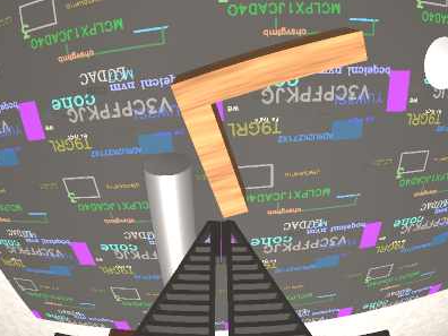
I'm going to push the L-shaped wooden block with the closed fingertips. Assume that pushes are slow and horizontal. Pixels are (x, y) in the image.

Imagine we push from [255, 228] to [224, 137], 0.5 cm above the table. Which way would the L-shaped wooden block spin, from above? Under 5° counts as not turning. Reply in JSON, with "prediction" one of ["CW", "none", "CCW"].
{"prediction": "CW"}
